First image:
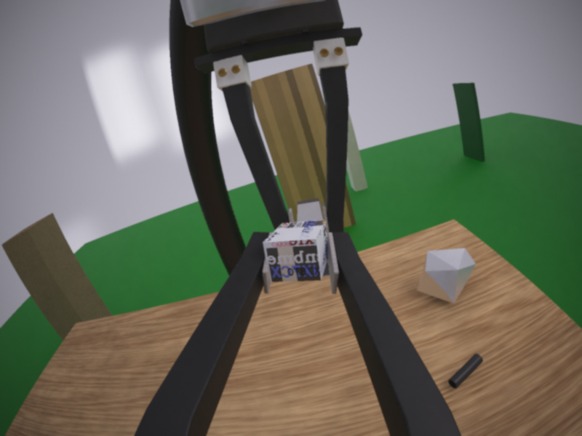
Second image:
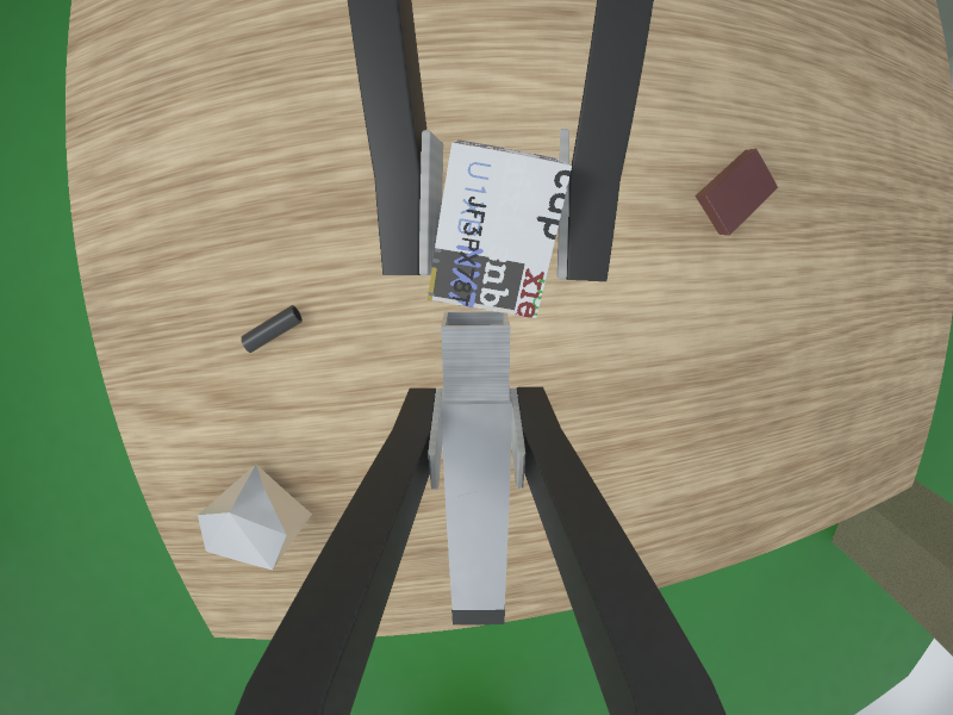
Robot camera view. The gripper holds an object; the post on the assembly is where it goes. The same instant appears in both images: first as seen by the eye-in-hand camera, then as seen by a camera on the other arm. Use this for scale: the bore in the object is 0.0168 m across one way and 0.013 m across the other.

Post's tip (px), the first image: [314, 267]
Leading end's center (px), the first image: [305, 238]
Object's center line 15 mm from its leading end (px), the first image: [299, 249]
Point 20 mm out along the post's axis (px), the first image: [316, 288]
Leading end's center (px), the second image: [482, 294]
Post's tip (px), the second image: [475, 318]
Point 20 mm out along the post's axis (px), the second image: [474, 238]
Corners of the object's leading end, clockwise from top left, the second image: [436, 273], [529, 289], [535, 319], [427, 300]
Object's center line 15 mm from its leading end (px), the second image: [496, 220]
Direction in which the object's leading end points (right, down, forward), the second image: [-0.17, 0.87, 0.46]
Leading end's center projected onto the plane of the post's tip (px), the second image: [482, 350]
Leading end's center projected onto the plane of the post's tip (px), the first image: [305, 229]
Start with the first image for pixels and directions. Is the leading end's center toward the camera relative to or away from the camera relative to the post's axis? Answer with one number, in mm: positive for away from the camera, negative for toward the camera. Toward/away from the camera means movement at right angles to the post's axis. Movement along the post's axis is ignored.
-22.2
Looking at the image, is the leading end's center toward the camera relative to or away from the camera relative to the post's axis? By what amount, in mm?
Toward, 22.2 mm
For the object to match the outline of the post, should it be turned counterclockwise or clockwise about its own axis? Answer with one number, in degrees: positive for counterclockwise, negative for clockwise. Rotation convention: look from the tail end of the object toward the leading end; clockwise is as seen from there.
1.3
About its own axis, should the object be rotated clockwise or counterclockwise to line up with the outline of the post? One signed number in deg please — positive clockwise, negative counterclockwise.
-1.3
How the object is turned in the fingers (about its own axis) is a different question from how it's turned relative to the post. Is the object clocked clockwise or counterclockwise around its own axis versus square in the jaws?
Counterclockwise
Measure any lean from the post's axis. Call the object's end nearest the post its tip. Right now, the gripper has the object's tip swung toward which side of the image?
Right
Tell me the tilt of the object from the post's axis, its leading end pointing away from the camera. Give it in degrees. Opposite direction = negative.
5.5
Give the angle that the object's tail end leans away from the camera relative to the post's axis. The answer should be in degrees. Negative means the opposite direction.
-5.5
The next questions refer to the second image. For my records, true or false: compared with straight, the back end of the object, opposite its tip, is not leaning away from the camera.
True
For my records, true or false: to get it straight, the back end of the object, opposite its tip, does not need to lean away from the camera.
False
